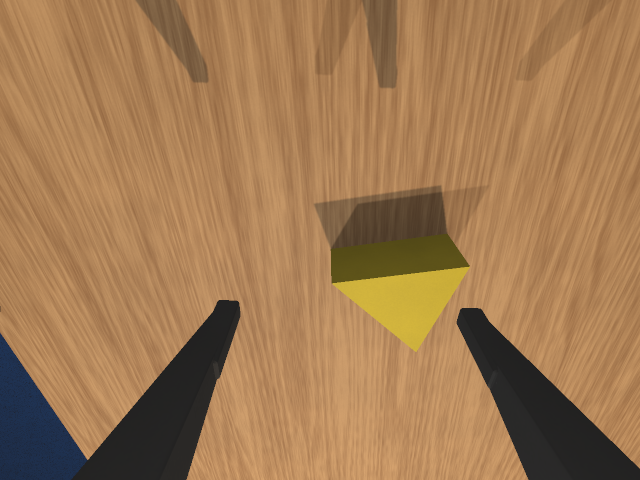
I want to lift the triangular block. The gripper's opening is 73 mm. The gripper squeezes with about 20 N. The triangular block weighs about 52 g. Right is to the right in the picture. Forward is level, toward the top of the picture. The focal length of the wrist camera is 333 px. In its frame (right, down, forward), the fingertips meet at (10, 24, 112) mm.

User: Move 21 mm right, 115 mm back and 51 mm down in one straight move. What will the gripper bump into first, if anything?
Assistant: Nothing

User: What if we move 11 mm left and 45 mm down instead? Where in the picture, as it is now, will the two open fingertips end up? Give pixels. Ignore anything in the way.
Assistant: (238, 243) and (398, 248)

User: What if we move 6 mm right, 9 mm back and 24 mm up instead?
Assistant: (244, 388) and (501, 396)

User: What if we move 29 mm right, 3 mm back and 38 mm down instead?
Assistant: (327, 257) and (493, 263)

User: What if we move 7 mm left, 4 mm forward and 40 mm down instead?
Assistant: (243, 240) and (410, 245)
